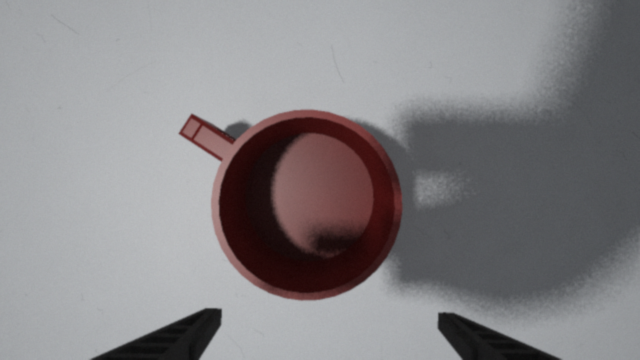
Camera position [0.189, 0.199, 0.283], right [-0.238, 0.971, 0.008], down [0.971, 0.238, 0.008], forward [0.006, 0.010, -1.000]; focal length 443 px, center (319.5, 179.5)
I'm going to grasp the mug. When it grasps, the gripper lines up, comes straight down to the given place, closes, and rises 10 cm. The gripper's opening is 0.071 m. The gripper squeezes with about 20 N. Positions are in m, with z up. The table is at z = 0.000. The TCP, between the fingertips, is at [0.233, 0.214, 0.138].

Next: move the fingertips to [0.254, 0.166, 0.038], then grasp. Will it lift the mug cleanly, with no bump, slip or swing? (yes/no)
no

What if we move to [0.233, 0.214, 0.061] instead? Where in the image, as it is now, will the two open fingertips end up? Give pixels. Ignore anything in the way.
[254, 267] and [395, 270]

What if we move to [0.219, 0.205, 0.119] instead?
[218, 257] and [408, 261]
